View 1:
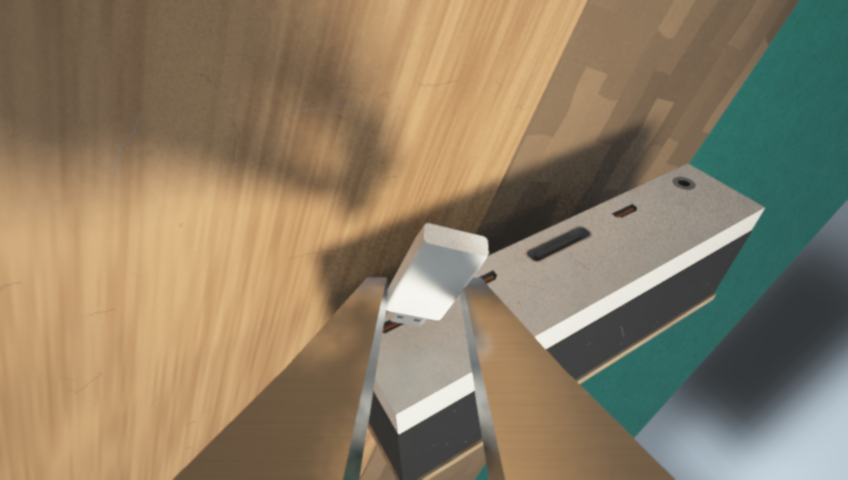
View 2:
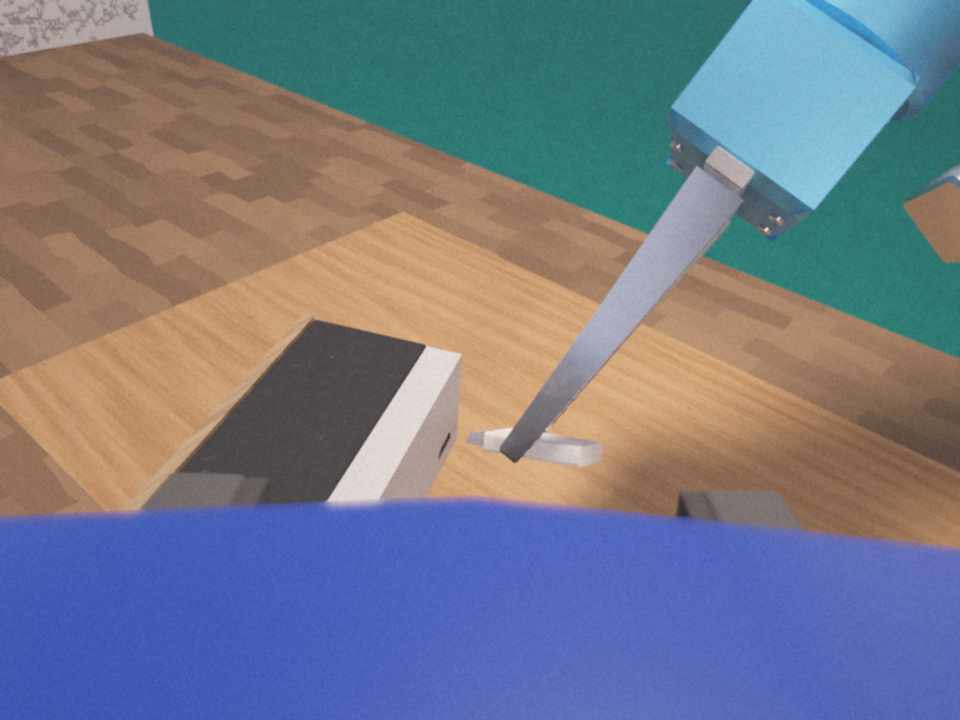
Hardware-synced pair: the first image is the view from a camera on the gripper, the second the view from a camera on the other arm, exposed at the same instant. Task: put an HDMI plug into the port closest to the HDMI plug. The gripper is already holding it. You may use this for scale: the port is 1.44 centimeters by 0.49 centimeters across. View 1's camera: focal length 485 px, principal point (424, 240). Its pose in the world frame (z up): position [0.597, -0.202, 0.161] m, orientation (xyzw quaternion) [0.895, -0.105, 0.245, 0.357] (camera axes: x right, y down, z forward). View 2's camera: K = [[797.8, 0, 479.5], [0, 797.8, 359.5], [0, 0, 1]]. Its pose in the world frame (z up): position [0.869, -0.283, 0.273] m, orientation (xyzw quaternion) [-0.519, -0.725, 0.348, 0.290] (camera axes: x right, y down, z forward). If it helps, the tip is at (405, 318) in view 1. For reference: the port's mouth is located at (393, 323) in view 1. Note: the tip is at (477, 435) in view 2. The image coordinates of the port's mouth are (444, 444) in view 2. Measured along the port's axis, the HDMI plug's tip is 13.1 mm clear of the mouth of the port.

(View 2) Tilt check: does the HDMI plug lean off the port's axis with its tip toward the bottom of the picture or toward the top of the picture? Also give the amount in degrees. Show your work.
Tip at (477, 435)
30 mm back along its center line: (545, 447)
If it were straight, that would be at (552, 454)
The difference has a component of 5.3 px toward the top of the picture
At about 2.69 px/mm, that's 5.3 / 2.69 = 2.0 mm
Its tail end leans asin(2.0 / 30) = 4° that way, so its tip points toward the bottom of the picture
So: Down, 4 deg

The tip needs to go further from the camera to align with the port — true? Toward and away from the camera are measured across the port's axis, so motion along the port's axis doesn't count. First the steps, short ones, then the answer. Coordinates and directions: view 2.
View 2: tip at (477, 435), port at (444, 444)
View 1: tip at (405, 318), port at (393, 323)
Let g be the gap along the axis, d the offset away from view 2's camera, and s the offset downward in view 2
s ≈ -6.4 mm
In view 2 it looks 11.3 mm out along the axis: 0.98 g + 0.22 d = 11.3
In view 1 it looks 4.1 mm across the axis (right is positive): -0.94 d + 0.33 s = 4.1
Solving: g = 13.0 mm, d = -6.6 mm
So: Yes

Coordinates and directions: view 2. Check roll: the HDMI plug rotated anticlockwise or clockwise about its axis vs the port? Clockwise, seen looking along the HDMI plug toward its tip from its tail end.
Clockwise

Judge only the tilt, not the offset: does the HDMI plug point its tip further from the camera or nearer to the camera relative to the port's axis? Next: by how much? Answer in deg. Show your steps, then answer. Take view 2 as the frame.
If it were straight, the HDMI plug would be seen about 79° from end-on
It's seen about 58° from end-on
Its tail end leans 79 - 58 = 21° nearer to the camera, so its tip points further from the camera
So: Further, 21 deg
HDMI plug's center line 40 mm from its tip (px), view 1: (445, 256)
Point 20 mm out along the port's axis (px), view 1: (390, 289)
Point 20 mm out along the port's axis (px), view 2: (492, 456)
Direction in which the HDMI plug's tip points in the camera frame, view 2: [-0.84, -0.09, 0.54]
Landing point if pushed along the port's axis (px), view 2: (445, 427)
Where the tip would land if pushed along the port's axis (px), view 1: (406, 340)
